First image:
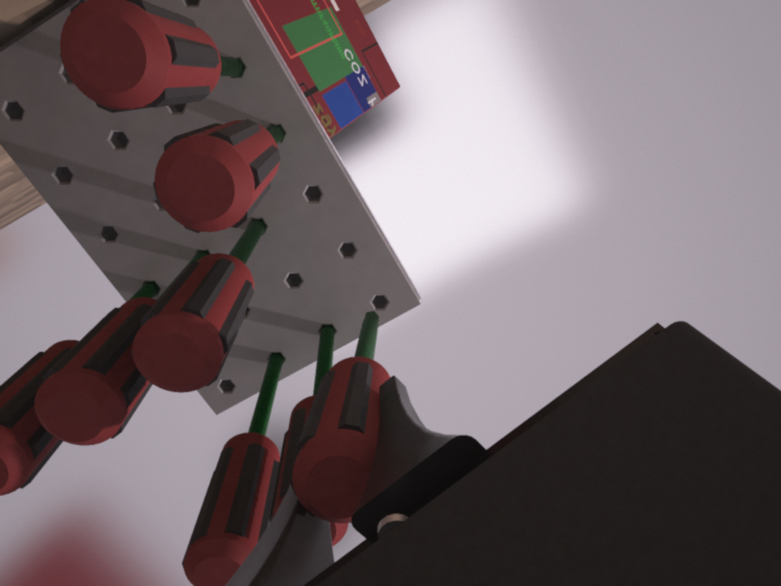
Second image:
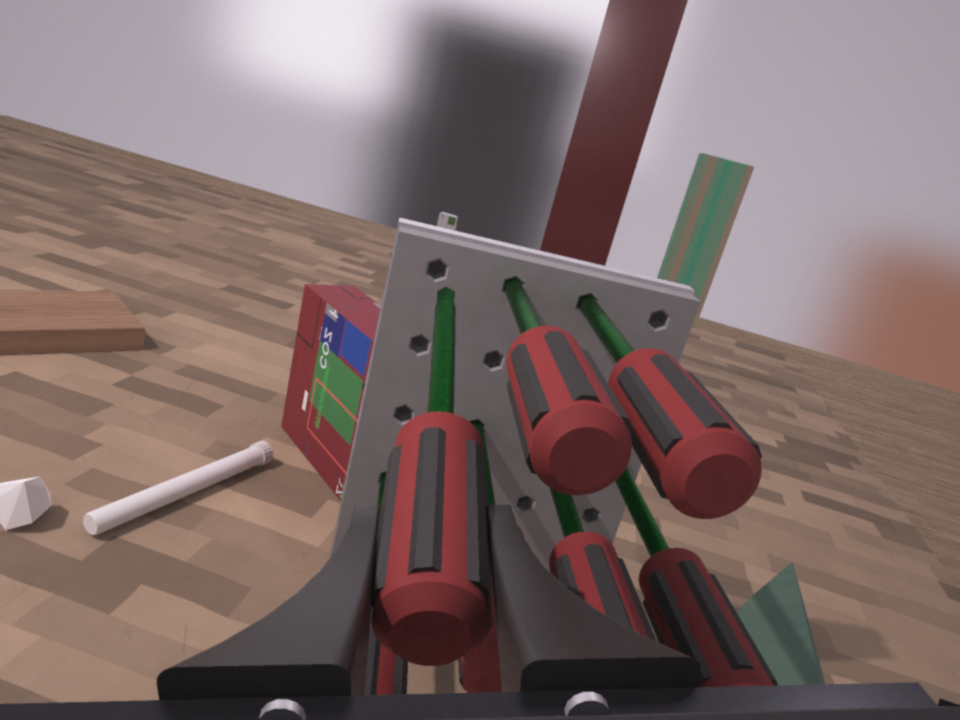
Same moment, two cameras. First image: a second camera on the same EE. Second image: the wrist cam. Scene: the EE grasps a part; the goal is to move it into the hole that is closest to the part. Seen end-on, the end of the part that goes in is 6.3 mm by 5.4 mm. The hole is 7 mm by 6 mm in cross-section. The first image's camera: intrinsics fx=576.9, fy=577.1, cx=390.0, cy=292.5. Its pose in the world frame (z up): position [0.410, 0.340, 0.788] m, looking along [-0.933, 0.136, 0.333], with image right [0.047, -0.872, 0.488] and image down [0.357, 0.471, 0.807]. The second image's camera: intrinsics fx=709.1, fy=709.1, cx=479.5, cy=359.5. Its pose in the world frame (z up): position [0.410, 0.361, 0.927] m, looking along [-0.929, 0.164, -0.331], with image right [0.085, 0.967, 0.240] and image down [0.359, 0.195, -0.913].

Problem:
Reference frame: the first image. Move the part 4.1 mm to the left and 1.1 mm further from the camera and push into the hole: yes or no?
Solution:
No. That move goes the wrong way. Swing the part's back end 4° to the right and 9° further from the camera, pivoting on its tip. Twist it 12° clockwise, as seen from its back end. Move the part 4.1 mm to the right and 1.1 mm further from the camera. Then push it straight in.
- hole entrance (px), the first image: [379, 302]
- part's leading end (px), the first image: [371, 317]
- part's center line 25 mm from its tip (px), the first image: [368, 334]
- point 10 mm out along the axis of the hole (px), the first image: [381, 311]
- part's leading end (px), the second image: [446, 295]
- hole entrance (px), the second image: [437, 270]
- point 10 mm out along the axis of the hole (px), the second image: [437, 277]
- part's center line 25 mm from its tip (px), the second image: [444, 332]
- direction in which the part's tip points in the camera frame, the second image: [-0.02, -0.50, 0.87]
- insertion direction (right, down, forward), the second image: [-0.06, -0.35, 0.93]
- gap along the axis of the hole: 18.6 mm
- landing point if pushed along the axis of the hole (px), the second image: [444, 280]
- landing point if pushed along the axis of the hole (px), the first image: [370, 301]
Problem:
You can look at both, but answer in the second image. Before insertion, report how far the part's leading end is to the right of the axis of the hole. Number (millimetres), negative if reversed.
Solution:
2.6
